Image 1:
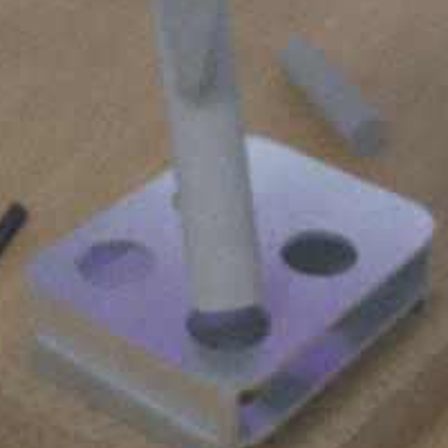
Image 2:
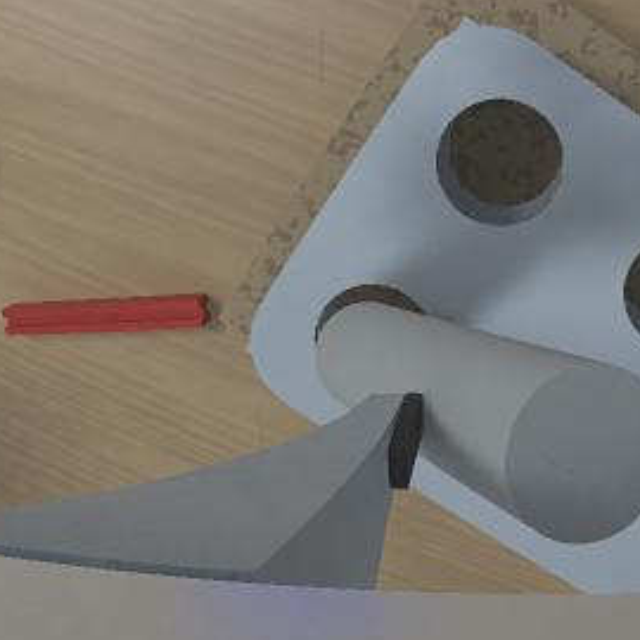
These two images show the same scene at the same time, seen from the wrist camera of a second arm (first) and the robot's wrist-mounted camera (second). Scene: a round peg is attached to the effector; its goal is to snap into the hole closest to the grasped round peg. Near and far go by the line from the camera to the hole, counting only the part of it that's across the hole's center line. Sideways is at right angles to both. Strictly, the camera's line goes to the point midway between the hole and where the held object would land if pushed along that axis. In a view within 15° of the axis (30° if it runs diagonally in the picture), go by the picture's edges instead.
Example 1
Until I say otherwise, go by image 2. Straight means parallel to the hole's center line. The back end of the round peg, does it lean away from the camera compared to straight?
No

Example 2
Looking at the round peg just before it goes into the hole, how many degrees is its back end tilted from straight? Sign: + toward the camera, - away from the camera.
+23°

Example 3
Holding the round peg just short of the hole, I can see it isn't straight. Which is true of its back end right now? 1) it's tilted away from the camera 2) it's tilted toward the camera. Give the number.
2

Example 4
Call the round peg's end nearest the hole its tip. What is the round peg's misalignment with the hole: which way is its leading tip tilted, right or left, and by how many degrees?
Left, 18 degrees

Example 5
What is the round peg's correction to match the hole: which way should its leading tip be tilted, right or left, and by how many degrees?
Right, 18 degrees

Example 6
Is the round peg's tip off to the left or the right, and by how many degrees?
The left, 18°
